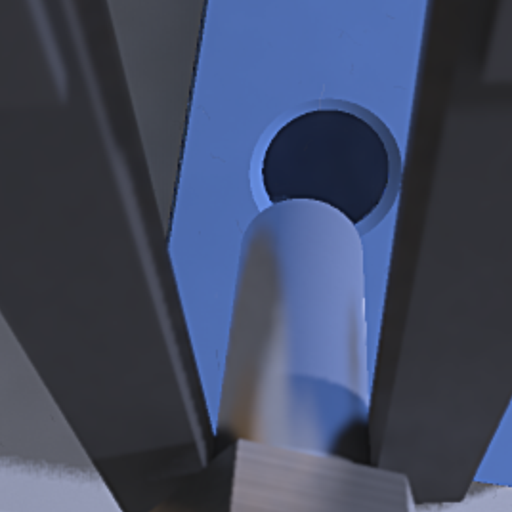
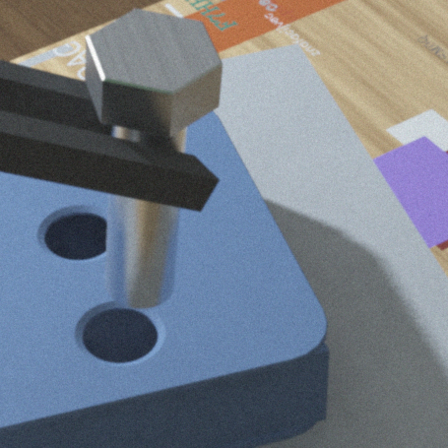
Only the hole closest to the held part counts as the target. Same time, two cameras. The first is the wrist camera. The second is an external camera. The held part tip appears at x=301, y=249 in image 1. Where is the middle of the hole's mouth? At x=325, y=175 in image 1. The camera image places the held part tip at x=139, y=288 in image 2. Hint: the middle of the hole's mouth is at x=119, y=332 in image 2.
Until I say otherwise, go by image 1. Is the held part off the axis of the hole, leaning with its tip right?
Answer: Yes

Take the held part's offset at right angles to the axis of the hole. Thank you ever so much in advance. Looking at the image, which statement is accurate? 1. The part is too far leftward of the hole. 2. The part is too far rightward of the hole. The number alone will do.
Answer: 1

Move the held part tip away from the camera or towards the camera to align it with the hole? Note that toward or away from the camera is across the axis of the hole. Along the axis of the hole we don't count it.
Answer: Towards

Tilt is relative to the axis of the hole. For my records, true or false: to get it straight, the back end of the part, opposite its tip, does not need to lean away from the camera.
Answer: True

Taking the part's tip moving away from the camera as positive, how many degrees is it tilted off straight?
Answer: -2°
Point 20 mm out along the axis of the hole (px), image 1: x=333, y=227
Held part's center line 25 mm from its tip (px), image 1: x=297, y=340
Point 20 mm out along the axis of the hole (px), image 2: x=117, y=279
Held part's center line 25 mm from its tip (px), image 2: x=143, y=219
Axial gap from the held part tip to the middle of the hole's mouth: 18 mm
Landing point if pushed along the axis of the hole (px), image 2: x=141, y=338
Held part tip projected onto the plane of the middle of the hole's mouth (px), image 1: x=297, y=199
